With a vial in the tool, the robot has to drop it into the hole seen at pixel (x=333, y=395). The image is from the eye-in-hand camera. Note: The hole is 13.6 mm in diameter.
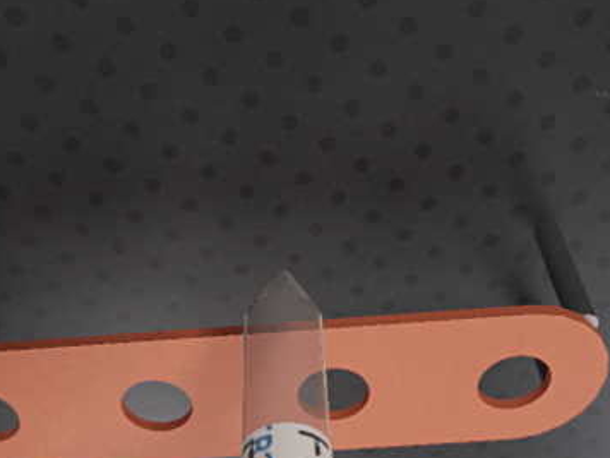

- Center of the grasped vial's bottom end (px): (281, 277)
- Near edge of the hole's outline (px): (332, 368)
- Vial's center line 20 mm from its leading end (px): (284, 366)
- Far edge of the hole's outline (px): (334, 420)
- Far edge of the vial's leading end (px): (282, 284)
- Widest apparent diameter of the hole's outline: 72 px
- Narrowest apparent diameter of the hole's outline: 52 px
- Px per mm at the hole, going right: 5.3
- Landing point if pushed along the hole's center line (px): (281, 267)
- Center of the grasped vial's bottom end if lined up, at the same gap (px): (334, 404)
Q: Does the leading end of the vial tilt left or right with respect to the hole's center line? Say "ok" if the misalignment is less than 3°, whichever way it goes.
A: ok
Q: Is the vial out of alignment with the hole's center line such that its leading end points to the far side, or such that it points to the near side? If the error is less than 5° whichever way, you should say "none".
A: none
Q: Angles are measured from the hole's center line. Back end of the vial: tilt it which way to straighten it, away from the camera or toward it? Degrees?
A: Toward the camera, 3°
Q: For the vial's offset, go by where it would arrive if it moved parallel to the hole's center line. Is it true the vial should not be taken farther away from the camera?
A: No
